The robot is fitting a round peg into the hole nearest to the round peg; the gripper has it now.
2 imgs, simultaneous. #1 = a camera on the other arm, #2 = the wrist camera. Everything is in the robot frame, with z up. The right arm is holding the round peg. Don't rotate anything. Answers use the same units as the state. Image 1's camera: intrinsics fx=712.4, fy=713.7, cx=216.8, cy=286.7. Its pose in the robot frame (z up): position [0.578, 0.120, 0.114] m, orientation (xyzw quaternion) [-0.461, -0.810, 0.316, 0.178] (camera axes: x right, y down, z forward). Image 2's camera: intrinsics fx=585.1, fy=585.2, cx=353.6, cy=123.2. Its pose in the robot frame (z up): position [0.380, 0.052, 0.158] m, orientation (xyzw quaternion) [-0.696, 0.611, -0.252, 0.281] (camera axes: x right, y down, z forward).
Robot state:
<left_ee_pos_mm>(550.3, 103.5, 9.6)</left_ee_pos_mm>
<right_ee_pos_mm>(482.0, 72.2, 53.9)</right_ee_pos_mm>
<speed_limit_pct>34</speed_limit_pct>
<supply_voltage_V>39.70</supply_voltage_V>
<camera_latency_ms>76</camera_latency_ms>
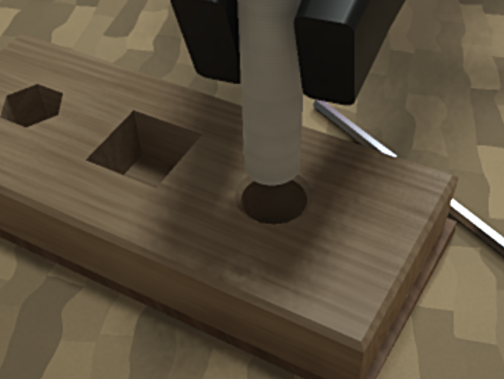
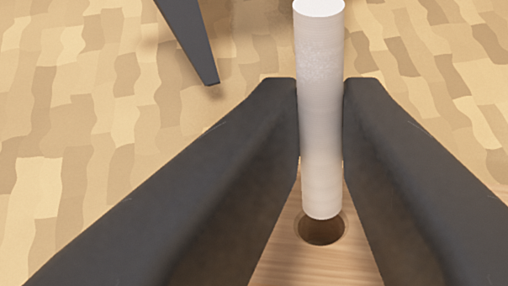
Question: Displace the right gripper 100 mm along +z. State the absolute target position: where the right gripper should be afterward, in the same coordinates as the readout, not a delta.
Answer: (482.0, 72.2, 153.9)

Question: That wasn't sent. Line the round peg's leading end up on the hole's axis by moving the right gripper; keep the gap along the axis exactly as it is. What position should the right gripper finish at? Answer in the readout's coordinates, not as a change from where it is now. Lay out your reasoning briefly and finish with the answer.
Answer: Now at (482.0, 72.2, 53.9)
Move by (0.0, 0.4, 0.0)
x: 482.0 + 0.0 = 482.0
y: 72.2 + 0.4 = 72.6
z: 53.9 + 0.0 = 53.9
Final answer: (482.0, 72.6, 53.9)
